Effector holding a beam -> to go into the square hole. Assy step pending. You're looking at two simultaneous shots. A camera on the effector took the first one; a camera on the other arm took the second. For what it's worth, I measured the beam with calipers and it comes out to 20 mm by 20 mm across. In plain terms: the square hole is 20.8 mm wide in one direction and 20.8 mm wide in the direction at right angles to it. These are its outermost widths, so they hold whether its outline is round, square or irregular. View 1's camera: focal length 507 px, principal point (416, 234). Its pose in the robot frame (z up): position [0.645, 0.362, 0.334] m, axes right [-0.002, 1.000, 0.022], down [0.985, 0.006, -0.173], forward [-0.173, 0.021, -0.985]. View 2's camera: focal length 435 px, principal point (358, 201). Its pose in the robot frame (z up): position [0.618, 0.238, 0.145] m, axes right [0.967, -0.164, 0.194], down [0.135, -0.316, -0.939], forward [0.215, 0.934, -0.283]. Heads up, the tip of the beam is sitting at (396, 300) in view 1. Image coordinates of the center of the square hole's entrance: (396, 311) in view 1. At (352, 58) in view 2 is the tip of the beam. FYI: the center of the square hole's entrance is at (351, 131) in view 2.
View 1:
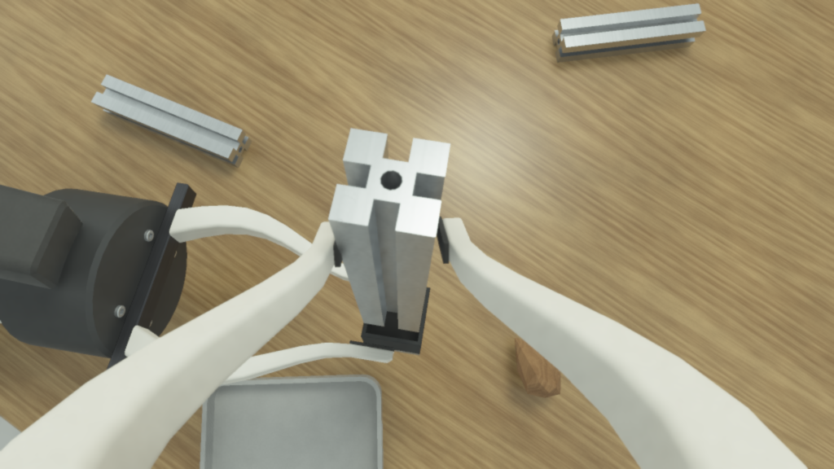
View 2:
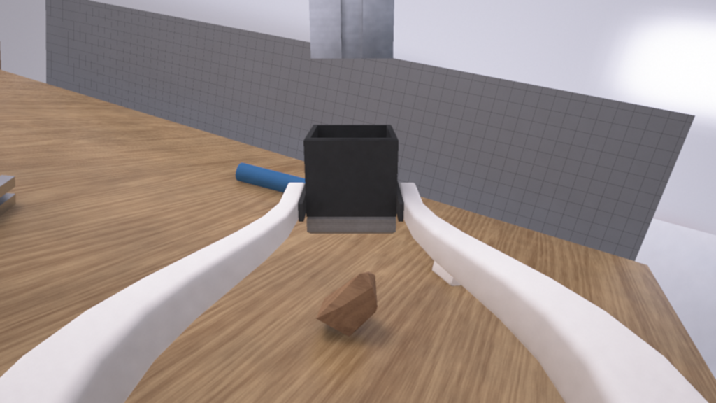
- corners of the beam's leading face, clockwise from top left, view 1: (374, 270), (427, 278), (418, 332), (363, 322)
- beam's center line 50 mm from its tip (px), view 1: (394, 255)
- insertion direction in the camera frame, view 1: [-0.02, 0.36, 0.93]
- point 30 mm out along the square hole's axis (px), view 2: (351, 14)
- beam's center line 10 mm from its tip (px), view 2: (352, 17)
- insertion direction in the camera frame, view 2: [0.00, 0.95, 0.32]
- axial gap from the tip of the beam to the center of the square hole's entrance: 19.2 mm
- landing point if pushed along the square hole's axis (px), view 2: (352, 130)
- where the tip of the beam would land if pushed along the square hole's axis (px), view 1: (396, 312)
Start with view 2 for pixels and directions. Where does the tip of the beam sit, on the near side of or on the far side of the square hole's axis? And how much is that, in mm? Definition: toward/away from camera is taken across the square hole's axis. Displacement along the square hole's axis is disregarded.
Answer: far side, 0.3 mm
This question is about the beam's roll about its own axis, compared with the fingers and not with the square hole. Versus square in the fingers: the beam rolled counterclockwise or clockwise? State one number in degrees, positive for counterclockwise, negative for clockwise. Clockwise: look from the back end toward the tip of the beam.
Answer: -12
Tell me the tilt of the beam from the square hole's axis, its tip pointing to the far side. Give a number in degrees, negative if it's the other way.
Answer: 0
